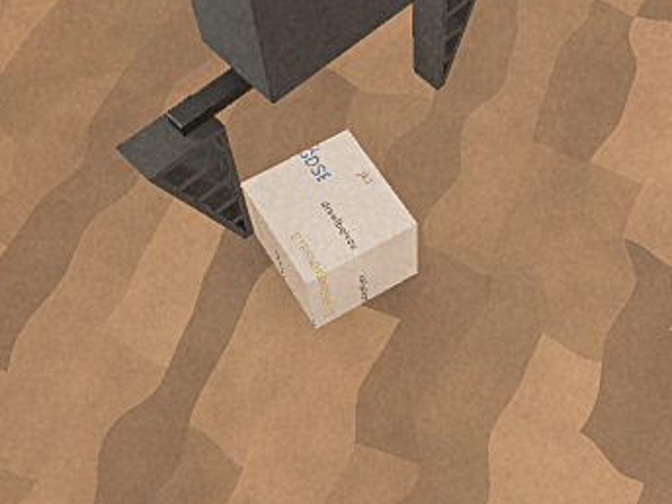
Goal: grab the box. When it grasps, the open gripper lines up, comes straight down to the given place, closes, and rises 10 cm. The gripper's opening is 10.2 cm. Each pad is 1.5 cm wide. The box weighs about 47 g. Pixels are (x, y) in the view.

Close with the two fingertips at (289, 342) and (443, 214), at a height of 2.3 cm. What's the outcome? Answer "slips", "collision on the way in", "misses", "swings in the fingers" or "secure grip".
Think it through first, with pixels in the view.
Way in: clear.
The fingers overlap it by 2.5 cm from their tips.
Width at the pads: 6.0 cm
Once gripped, the pads press on it about 5° from head-on.
Weight: about 47 g
Center of mass: (331, 229), 3.1 cm horizontally from the middle of where it's gripped
The pads can hold that.
Answer: secure grip
